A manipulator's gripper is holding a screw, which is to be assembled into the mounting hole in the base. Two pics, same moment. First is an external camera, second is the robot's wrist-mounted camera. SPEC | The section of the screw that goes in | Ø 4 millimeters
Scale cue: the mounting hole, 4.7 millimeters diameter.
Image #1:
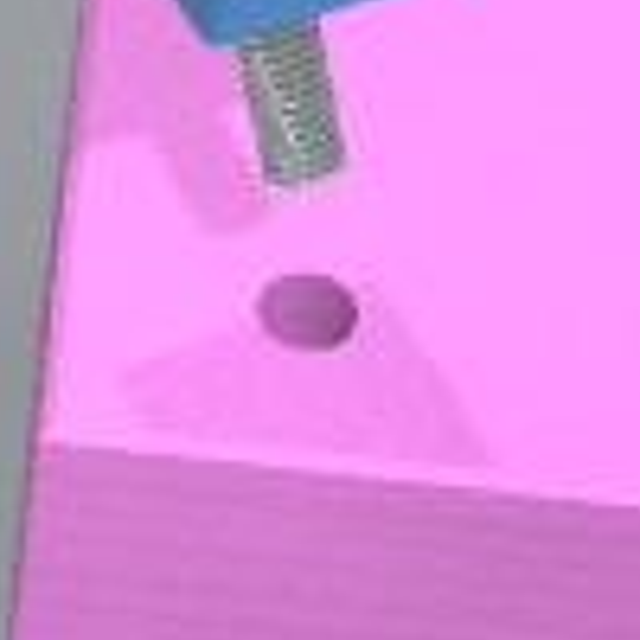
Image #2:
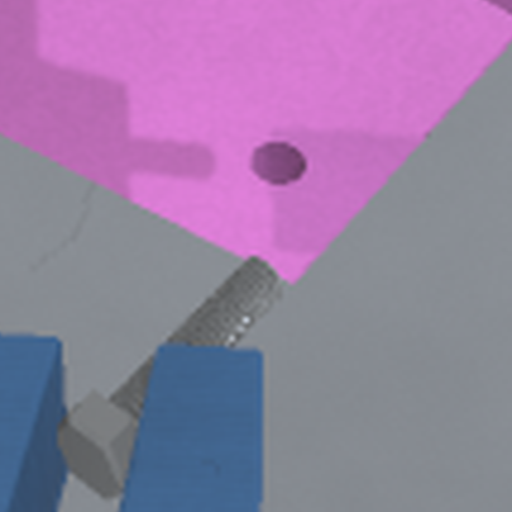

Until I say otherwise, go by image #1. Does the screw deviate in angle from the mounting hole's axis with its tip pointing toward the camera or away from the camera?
toward

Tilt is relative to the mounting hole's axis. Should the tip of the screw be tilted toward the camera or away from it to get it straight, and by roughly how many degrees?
Away from the camera, 26°

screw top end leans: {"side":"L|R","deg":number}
{"side":"L","deg":20}

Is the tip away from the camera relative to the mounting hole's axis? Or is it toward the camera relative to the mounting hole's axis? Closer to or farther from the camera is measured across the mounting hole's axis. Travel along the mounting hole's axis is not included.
toward

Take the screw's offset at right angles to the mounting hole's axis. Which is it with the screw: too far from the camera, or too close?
Too close to the camera, 1.1 mm.

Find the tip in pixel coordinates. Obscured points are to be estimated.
x=305, y=171

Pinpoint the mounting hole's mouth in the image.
x=307, y=310

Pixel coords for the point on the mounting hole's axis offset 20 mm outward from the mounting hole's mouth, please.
x=356, y=15

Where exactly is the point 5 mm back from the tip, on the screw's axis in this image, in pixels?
x=284, y=68

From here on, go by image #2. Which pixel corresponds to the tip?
x=264, y=276

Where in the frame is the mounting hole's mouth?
x=277, y=163

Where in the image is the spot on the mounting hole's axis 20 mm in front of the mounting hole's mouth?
x=244, y=363

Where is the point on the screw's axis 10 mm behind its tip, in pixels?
x=177, y=367

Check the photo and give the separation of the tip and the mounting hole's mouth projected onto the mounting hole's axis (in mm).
10.6 mm

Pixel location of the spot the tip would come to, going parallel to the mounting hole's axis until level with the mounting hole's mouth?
x=281, y=177

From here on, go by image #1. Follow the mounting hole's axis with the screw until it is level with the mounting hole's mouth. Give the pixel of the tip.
x=280, y=325
